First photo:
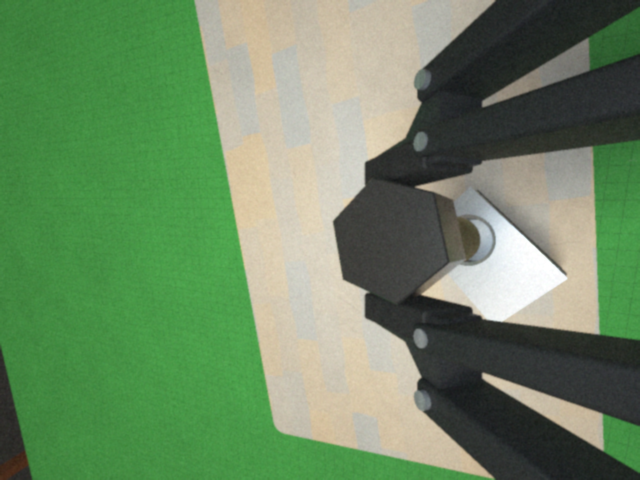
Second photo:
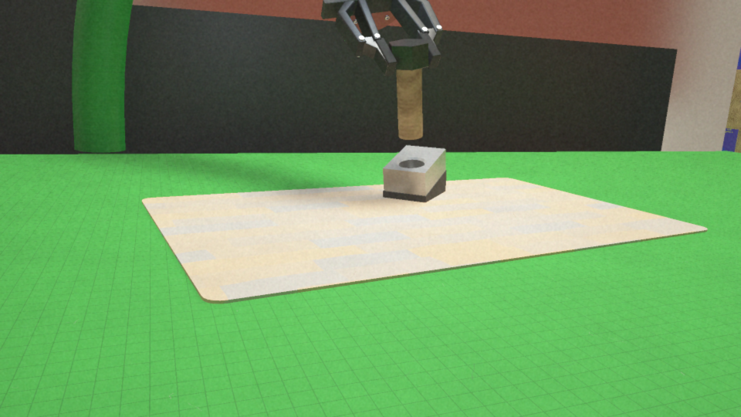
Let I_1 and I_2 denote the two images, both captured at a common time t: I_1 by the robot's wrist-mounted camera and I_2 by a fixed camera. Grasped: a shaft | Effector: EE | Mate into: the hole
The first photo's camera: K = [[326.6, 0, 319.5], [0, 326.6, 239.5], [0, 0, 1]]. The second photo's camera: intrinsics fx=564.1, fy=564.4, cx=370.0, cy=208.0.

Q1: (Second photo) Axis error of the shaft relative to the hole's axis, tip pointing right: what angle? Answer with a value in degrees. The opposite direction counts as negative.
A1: 0
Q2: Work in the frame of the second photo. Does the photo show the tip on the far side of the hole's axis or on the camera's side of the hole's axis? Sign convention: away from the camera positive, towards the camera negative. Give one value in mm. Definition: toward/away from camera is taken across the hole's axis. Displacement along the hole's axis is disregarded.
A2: -0.3
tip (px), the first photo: (455, 239)
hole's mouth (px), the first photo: (467, 240)
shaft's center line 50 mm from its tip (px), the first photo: (424, 239)
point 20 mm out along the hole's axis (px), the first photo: (459, 240)
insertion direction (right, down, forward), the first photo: [0.57, 0.00, 0.82]
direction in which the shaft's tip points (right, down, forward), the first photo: [0.57, 0.00, 0.82]
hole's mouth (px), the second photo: (411, 162)
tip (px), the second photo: (410, 135)
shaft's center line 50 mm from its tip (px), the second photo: (409, 83)
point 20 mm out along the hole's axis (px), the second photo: (411, 142)
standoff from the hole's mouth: 27.1 mm
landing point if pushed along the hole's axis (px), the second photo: (411, 162)
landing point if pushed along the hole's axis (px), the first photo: (466, 239)
